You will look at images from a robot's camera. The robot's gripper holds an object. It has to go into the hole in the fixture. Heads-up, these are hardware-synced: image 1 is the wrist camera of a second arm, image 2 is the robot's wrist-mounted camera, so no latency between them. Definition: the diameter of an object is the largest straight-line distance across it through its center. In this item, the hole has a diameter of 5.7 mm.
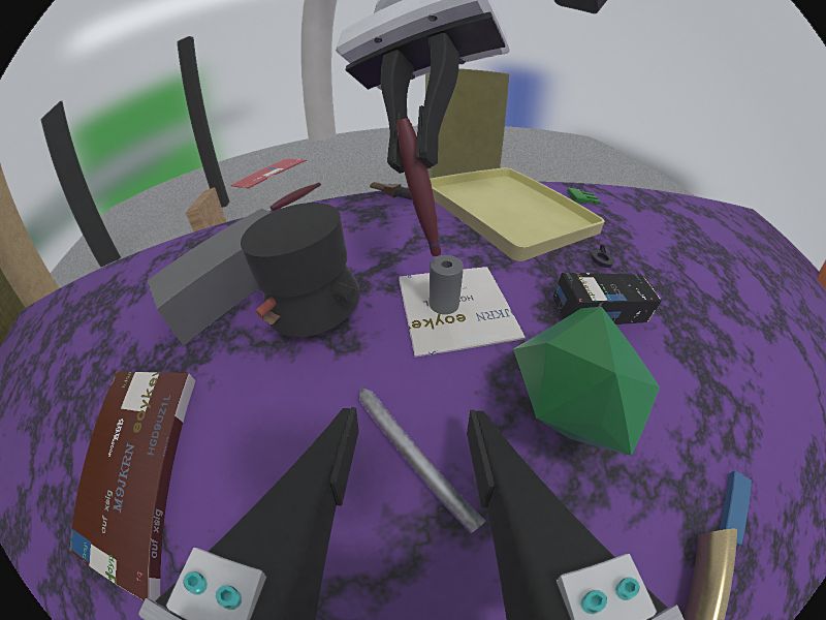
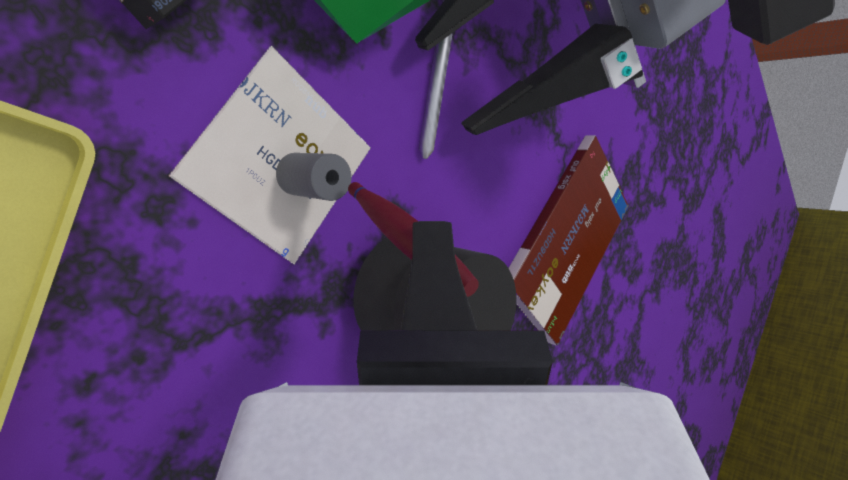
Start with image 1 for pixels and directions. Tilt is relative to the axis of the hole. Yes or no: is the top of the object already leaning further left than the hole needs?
yes
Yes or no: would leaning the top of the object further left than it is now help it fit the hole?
no
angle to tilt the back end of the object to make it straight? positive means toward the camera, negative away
+15°
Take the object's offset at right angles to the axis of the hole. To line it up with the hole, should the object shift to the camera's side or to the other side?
the other side
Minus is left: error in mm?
-5.4 mm
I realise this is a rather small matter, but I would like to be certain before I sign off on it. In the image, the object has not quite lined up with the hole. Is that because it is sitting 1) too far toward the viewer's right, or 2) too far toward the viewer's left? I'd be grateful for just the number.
2
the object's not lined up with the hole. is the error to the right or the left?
to the left
